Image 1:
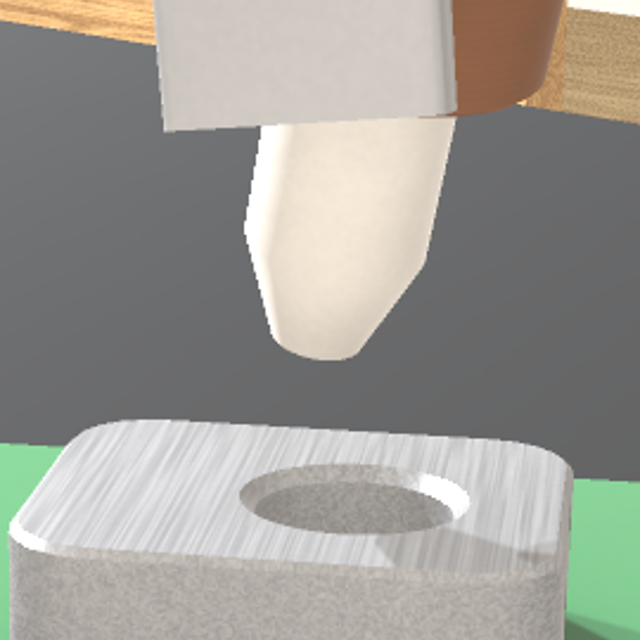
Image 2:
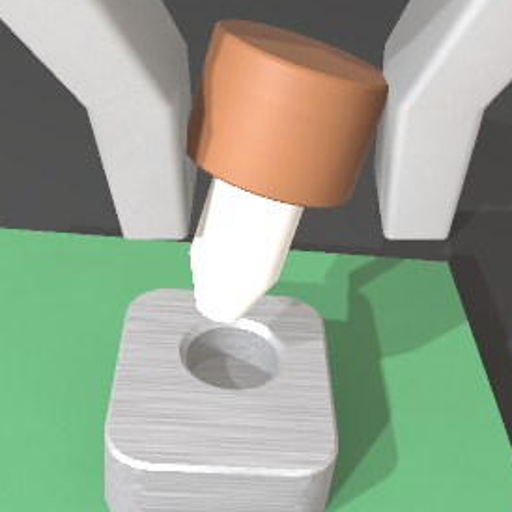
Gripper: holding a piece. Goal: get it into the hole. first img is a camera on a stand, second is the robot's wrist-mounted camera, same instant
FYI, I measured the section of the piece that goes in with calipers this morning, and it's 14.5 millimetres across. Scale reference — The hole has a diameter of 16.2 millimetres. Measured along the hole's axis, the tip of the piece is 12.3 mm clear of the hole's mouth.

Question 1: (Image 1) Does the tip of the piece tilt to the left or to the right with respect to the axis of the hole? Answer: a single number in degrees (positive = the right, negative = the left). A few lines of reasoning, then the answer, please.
Tip at (316, 337)
10 mm back along its center line: (338, 226)
If it were straight, that would be at (319, 215)
The difference has a component of 18.9 px to the right
At about 12.64 px/mm, that's 18.9 / 12.64 = 1.5 mm
Its tail end leans asin(1.5 / 10) = 9° that way, so its tip points to the left
So: -9
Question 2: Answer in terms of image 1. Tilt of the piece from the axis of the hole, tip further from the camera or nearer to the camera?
Further
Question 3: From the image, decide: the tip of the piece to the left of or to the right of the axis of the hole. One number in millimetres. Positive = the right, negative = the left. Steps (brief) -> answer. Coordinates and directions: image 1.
Tip at (316, 337), hole at (354, 497)
Gap along the axis ≈ 12.3 mm
Pushed straight in, it lands at (312, 482)
Its miss has a component of 42.3 px to the left
Scale that way ≈ 12.26 px/mm
Offset = 42.3 / 12.26 = 3.5 mm
So: -3.5
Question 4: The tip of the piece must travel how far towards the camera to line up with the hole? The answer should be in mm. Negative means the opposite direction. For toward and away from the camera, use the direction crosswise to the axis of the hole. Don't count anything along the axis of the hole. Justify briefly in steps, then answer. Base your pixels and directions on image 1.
Image 1: tip at (316, 337), hole at (354, 497)
Image 2: tip at (218, 310), hole at (233, 351)
Let g be the gap along the axis, d the offset away from image 1's camera, and s the offset to the right in image 1
s ≈ -3.5 mm
In image 1 it looks 12.8 mm out along the axis: 0.95 g + 0.31 d = 12.8
In image 2 it looks -3.0 mm across the axis (right is positive): -0.99 d - 0.17 s = -3.0
Solving: g = 12.3 mm, d = 3.6 mm
So: 3.6
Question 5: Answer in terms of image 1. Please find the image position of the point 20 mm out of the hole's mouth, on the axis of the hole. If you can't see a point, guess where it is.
(362, 255)
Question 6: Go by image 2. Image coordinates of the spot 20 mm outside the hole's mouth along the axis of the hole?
(243, 259)
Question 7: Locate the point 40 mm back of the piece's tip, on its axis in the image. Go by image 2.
(297, 76)
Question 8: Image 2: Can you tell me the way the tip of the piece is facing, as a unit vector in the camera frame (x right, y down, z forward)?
[-0.31, 0.87, 0.38]
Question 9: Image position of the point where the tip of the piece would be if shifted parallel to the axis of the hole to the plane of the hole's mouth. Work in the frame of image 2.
(213, 365)
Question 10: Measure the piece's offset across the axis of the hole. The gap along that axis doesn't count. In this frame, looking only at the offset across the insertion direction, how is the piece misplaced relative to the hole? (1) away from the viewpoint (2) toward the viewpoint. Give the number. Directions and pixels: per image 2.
2
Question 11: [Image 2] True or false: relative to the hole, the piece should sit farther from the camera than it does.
True
